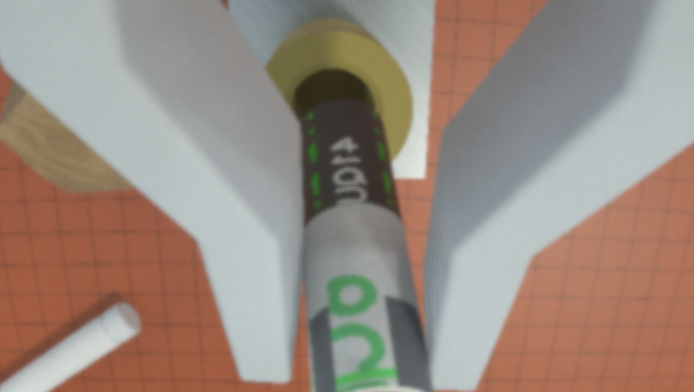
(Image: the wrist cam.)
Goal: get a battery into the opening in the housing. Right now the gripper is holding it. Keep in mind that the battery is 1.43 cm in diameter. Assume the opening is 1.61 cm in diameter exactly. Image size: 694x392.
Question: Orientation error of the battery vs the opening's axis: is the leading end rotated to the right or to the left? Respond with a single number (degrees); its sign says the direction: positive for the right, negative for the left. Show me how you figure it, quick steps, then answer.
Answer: Leading end at (340, 133)
30 mm back along its center line: (358, 282)
If it were straight, that would be at (347, 188)
The difference has a component of 11.0 px to the right
At about 8.06 px/mm, that's 11.0 / 8.06 = 1.4 mm
Its rear end leans asin(1.4 / 30) = 3° that way, so its leading end points to the left
=> -3

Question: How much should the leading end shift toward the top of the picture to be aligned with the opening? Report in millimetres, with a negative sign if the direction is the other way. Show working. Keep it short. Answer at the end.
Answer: Leading end at (340, 133), opening at (332, 111)
Gap along the axis ≈ 20.1 mm
Pushed straight in, it lands at (337, 109)
Its miss has a component of 1.3 px toward the top of the picture
Scale that way ≈ 5.21 px/mm
Offset = 1.3 / 5.21 = 0.2 mm
=> -0.2

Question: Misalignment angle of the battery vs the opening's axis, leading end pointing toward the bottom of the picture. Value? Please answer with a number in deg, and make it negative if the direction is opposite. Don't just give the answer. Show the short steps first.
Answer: Leading end at (340, 133)
30 mm back along its center line: (358, 282)
If it were straight, that would be at (347, 188)
The difference has a component of 103.8 px toward the bottom of the picture
At about 7.5 px/mm, that's 103.8 / 7.5 = 13.8 mm
Its rear end leans asin(13.8 / 30) = 27° that way, so its leading end points toward the top of the picture
=> -27
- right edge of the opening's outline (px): (375, 110)
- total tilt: 28°
